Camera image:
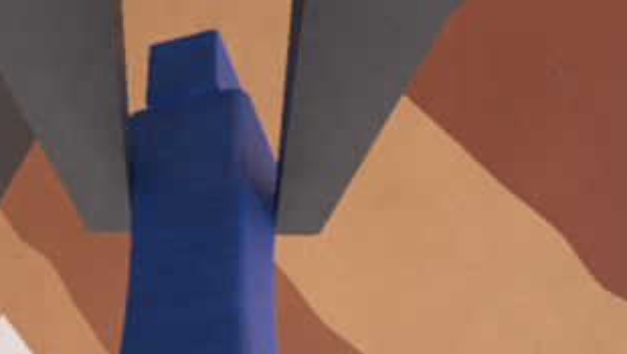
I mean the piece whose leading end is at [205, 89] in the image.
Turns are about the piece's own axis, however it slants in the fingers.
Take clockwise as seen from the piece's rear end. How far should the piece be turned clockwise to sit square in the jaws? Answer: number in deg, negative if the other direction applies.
19

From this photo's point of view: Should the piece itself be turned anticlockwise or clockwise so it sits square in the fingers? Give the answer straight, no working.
clockwise

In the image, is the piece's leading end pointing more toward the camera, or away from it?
away
